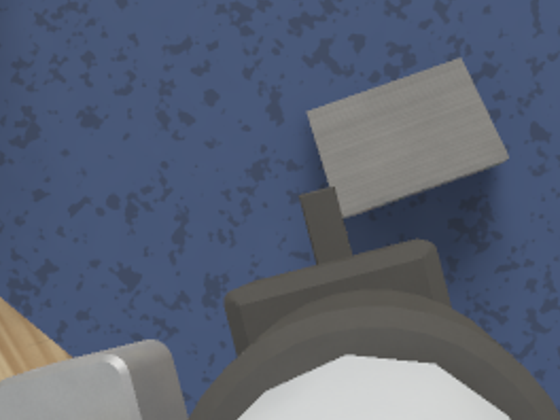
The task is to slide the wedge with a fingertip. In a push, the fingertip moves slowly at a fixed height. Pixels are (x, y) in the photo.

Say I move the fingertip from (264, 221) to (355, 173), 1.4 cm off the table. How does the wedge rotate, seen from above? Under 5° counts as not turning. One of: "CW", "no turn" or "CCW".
no turn
